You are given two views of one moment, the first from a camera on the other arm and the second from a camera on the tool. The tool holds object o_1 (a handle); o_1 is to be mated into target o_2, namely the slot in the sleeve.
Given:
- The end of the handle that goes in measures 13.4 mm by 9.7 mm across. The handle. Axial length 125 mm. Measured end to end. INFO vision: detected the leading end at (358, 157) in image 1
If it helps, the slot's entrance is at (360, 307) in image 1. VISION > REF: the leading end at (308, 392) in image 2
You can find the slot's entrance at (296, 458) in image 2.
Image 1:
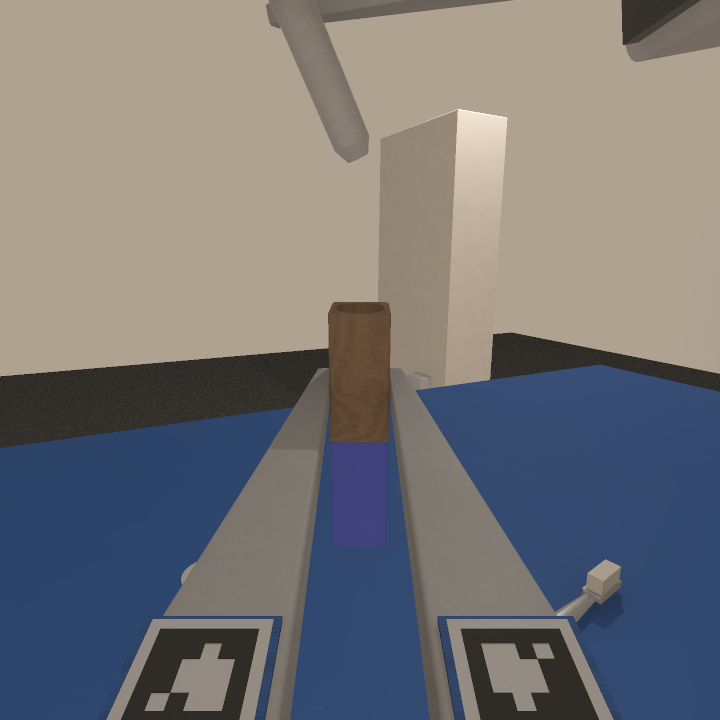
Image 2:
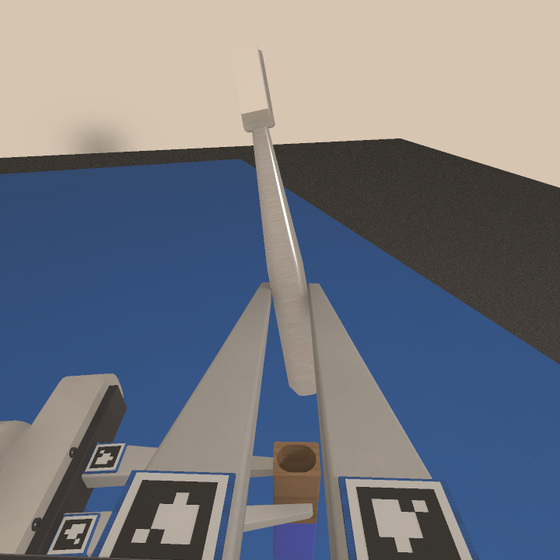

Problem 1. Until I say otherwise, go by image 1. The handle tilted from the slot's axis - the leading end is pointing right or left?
right

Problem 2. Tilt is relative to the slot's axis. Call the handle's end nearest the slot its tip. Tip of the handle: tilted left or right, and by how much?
Right by 24°
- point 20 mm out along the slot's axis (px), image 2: (297, 427)

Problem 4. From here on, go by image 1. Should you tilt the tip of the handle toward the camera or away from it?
toward

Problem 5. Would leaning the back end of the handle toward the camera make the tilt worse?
Yes

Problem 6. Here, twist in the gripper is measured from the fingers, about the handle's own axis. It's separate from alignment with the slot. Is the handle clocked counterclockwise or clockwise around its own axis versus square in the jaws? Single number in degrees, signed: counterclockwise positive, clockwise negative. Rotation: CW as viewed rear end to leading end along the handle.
-2
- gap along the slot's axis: 39.3 mm
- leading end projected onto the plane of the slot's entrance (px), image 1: (358, 305)

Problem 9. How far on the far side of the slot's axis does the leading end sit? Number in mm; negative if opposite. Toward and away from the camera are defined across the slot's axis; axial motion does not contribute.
3.4

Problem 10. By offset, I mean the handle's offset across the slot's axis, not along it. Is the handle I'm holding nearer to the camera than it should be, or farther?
It's farther than it should be.
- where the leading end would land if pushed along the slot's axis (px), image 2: (304, 456)
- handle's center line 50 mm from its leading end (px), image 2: (284, 263)
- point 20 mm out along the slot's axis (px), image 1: (360, 233)
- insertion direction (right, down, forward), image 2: [0.00, 0.86, 0.51]
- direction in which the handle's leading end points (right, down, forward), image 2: [0.18, 0.98, 0.10]
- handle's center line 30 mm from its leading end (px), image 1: (306, 34)
